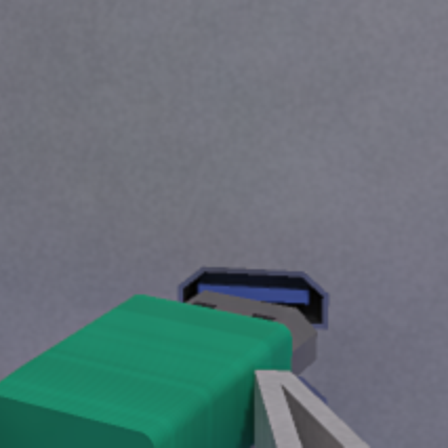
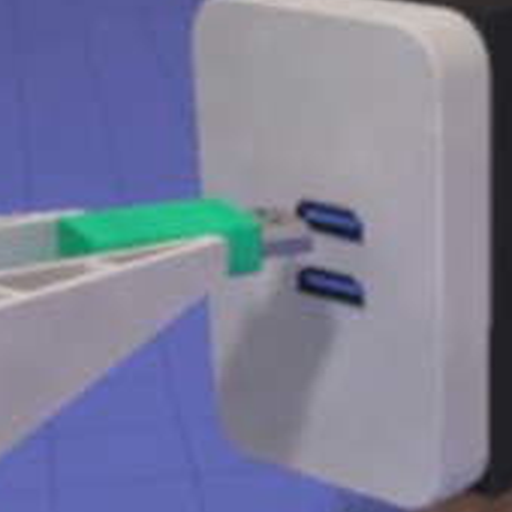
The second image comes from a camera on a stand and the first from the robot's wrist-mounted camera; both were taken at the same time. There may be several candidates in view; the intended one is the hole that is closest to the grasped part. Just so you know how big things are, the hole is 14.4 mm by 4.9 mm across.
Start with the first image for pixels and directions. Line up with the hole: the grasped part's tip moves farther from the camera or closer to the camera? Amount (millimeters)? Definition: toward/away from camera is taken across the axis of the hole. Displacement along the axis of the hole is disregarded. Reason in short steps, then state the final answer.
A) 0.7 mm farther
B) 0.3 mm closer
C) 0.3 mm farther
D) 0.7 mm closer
The first image: tip at (250, 321), hole at (252, 297)
The second image: tip at (293, 227), hole at (327, 220)
Let g be the gap along the axis, d the offset away from the first image's camera, and s the offset to the right in the first image
s ≈ 0.1 mm
In the first image it looks 2.3 mm out along the axis: 0.36 g + 0.93 d = 2.3
In the second image it looks 5.5 mm out along the axis: 0.7 g + 0.34 d - 0.63 s = 5.5
Solving: g = 8.3 mm, d = -0.7 mm
Answer: A
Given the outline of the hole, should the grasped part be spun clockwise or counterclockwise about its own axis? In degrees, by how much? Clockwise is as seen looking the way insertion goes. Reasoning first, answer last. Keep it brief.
Across its tip, its midline runs from (250, 343) to (251, 298)
Matched to the hole, that would run from (250, 343) to (251, 298)
So it's rolled about 0°
Answer: 0 degrees
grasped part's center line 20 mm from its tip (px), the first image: (155, 393)
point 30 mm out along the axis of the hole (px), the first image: (238, 431)
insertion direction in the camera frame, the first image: [0.13, -0.08, 0.99]
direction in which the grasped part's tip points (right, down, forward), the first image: [0.49, -0.03, 0.87]
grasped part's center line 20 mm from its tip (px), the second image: (174, 242)
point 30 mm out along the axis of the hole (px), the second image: (194, 265)
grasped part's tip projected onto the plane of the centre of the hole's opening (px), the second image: (328, 215)
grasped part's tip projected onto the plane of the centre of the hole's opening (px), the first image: (254, 289)
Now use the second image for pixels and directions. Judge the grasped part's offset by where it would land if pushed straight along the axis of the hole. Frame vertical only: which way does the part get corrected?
Toward the bottom
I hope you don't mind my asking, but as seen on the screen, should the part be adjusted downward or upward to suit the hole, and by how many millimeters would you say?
Downward, 0.7 mm
